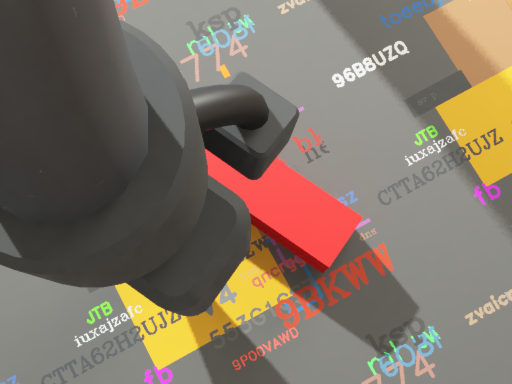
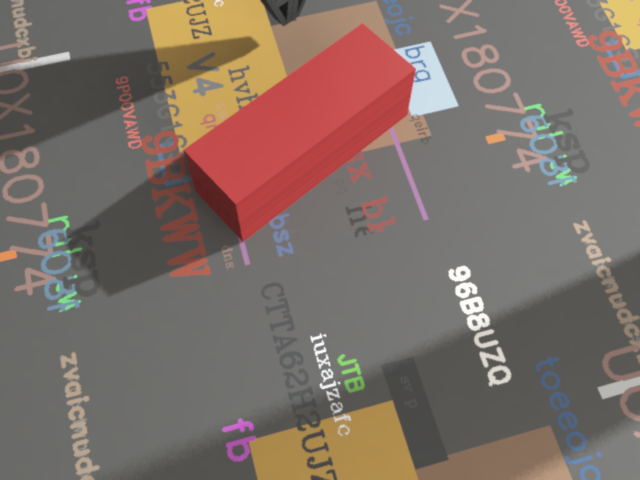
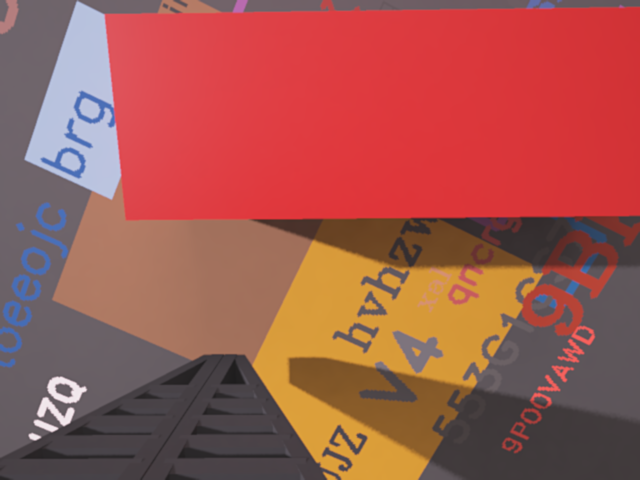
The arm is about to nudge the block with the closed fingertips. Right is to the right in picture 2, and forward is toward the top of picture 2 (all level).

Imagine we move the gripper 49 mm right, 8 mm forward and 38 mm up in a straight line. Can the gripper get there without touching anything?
Yes
